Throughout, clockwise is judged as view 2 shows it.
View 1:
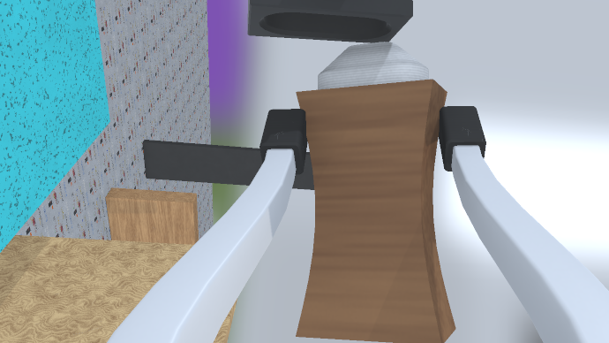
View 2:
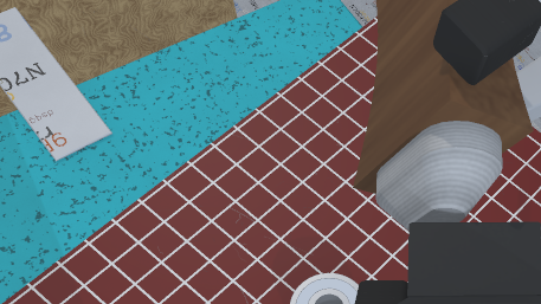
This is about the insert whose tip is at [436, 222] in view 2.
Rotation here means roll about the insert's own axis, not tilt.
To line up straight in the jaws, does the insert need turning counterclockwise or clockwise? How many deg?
19 deg counterclockwise
